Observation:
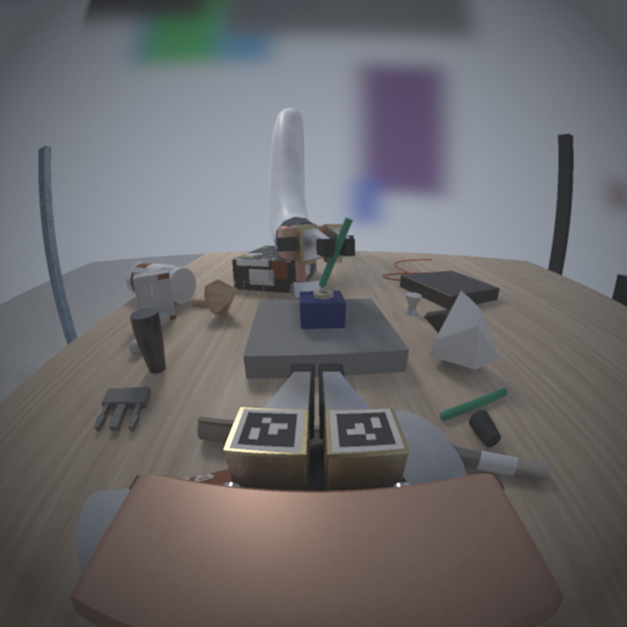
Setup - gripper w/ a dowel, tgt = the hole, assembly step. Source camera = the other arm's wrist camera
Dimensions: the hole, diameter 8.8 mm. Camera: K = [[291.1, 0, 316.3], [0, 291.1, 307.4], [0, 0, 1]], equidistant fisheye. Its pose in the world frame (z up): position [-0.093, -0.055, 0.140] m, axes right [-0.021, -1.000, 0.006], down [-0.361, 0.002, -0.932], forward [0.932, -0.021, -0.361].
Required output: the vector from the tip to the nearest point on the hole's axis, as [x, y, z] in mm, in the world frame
[-3.2, -2.1, 0.0]
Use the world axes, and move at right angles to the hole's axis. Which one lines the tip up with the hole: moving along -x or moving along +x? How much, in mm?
Can't tell exactly from this view: probably between 15 mm -x and 1 mm -x. I'd look again from closer, or from another side.
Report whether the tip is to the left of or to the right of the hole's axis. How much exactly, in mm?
2 mm left
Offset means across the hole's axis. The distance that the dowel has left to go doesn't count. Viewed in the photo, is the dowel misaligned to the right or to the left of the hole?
Left
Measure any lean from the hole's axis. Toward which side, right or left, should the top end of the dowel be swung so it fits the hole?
left
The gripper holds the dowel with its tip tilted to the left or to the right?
The tip is tilted to the left.
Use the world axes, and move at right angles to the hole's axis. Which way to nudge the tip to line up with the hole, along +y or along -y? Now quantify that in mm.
2 mm -y
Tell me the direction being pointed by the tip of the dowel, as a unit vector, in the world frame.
[0.11, 0.34, -0.93]
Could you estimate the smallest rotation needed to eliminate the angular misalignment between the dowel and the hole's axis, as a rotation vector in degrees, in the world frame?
[-20, 6, 0]
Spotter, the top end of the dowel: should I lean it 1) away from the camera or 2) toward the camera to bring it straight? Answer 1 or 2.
1
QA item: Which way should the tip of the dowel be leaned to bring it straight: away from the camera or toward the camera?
The tip should be leaned 6° toward the camera.
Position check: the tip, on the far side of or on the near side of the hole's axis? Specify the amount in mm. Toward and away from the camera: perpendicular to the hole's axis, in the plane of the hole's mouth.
Can't tell exactly from this view: somewhere between 8 mm to the near side and 6 mm to the far side. I'd look again from closer, or from another side.
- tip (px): (321, 287)
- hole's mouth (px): (323, 292)
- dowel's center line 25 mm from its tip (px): (330, 264)
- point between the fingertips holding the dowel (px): (339, 247)
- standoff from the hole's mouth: 4 mm
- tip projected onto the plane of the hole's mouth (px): (321, 291)
